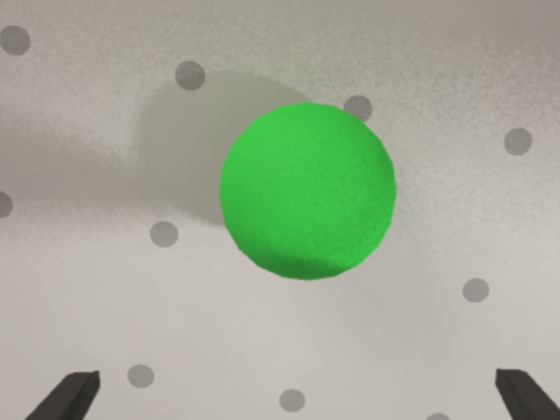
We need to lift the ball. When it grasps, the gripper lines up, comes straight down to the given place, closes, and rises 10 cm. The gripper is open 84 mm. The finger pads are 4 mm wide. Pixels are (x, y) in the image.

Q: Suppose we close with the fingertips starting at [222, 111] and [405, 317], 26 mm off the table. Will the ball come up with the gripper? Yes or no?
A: Yes
